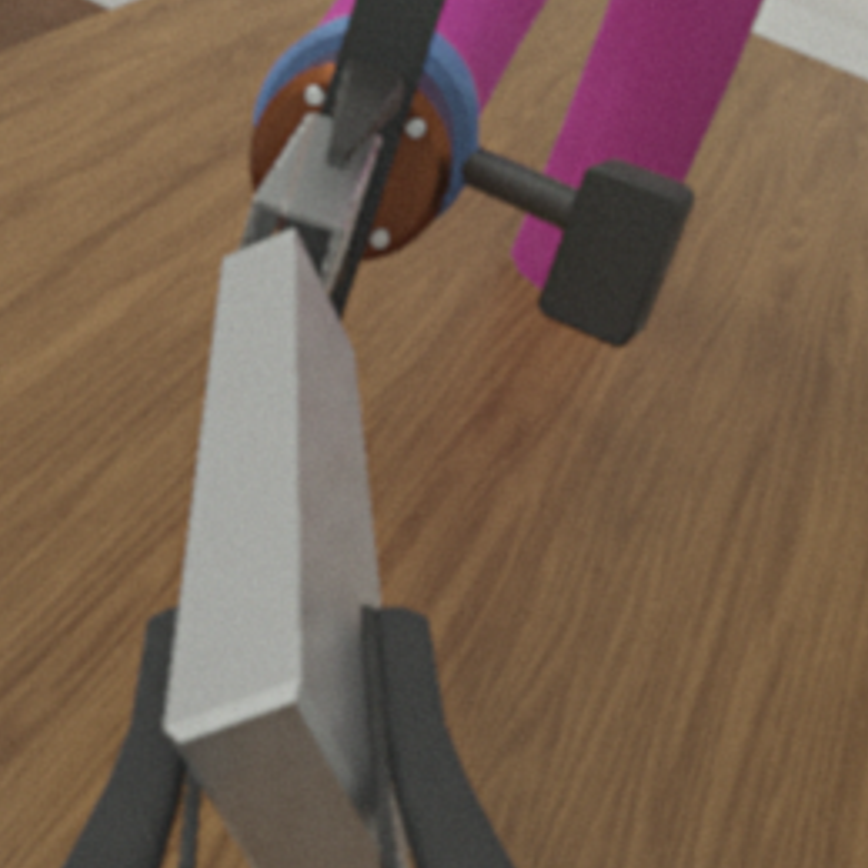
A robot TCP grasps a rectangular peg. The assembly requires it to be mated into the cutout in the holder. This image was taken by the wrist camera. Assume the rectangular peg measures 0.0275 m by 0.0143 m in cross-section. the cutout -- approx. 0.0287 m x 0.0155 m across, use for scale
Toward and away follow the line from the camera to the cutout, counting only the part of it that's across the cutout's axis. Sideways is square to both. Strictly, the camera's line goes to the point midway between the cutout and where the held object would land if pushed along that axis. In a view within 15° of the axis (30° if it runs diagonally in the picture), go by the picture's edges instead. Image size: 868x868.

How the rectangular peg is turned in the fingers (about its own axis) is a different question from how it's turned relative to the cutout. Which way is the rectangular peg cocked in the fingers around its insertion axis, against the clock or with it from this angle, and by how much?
Against the clock, 24°
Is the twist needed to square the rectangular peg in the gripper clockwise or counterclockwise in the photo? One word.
clockwise
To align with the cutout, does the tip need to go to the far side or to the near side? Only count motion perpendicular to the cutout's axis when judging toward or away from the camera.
far side
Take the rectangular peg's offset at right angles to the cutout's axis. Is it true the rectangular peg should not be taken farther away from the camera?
No
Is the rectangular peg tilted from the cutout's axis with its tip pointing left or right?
left
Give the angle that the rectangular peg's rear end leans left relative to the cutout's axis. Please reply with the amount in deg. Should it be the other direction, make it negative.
-10
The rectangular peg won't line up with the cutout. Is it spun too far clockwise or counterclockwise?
It's spun 40° too far counterclockwise.
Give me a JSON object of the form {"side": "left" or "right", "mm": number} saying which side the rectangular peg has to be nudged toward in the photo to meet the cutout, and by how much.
{"side": "left", "mm": 3.6}
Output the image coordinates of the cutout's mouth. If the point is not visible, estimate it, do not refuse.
(277, 283)
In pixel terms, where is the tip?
(289, 302)
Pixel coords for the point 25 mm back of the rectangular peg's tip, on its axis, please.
(289, 365)
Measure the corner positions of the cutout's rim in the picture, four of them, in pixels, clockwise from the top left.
(259, 208), (333, 233), (294, 356), (223, 332)
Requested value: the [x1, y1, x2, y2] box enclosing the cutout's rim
[223, 208, 333, 356]
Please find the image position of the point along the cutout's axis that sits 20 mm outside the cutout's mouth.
(258, 323)
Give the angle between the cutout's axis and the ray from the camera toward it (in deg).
25
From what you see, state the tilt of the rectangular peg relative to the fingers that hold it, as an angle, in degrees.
0
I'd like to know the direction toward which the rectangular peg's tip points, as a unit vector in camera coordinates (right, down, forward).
[0.00, -0.33, 0.94]
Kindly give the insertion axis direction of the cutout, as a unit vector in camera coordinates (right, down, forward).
[0.17, -0.29, 0.94]
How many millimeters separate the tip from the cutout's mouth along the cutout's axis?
16.7 mm
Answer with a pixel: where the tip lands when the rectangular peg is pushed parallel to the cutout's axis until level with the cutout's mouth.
(303, 270)
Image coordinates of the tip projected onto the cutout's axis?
(261, 316)
